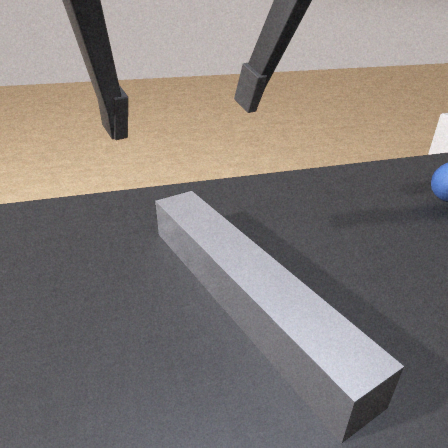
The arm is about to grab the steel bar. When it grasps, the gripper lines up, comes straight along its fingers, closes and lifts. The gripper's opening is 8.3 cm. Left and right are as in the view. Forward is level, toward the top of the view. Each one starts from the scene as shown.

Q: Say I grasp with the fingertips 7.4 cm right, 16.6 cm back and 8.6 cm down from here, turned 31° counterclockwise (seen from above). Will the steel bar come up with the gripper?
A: No.

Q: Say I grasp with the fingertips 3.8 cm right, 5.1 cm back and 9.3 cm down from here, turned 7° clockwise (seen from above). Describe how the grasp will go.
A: It's held firmly, and lifts cleanly.

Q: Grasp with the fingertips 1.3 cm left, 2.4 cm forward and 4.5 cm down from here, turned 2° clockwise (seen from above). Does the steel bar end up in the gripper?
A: No.

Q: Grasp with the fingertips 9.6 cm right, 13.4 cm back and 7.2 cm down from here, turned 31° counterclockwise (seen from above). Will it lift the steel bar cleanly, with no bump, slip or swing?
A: No

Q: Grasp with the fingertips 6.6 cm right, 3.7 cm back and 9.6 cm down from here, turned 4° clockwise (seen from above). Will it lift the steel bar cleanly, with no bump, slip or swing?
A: No.
